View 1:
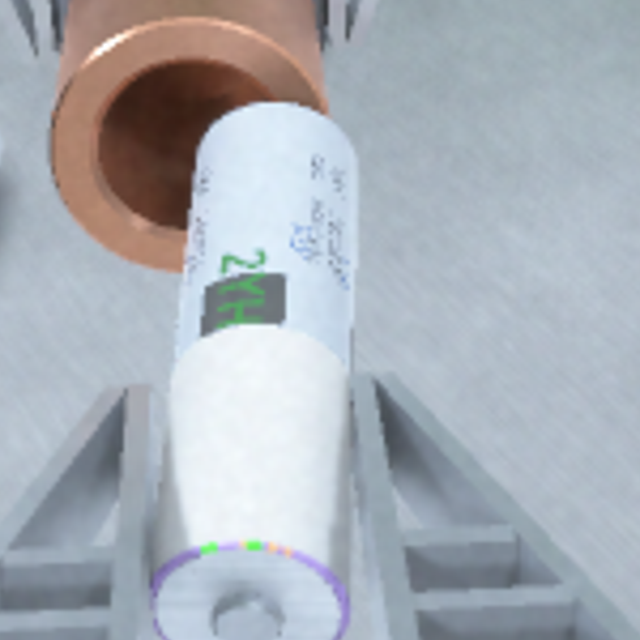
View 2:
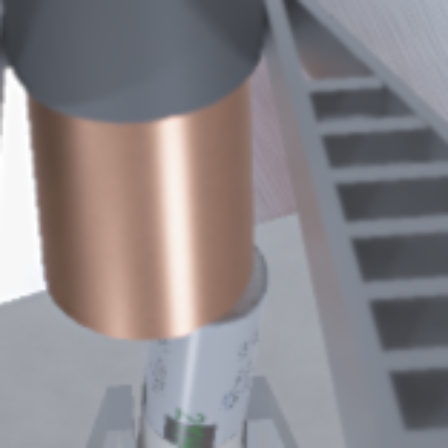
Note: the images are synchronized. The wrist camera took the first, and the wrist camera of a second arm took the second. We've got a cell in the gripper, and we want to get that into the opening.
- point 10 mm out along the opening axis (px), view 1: (191, 202)
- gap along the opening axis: 2.8 mm

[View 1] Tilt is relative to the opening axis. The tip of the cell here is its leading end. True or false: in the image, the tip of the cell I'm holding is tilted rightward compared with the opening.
True

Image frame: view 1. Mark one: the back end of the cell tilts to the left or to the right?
left
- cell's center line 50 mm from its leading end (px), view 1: (247, 613)
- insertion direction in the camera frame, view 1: [-0.02, -0.41, 0.91]
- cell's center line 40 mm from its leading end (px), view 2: (188, 441)
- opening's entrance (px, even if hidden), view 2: (147, 258)
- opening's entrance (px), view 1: (191, 151)
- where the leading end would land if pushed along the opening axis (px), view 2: (210, 252)
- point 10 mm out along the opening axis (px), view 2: (151, 320)
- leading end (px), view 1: (276, 163)

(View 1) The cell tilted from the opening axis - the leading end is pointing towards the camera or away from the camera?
towards

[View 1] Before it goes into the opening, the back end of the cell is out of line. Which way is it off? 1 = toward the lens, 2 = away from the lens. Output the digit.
2
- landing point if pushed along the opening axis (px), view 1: (275, 149)
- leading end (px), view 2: (211, 270)
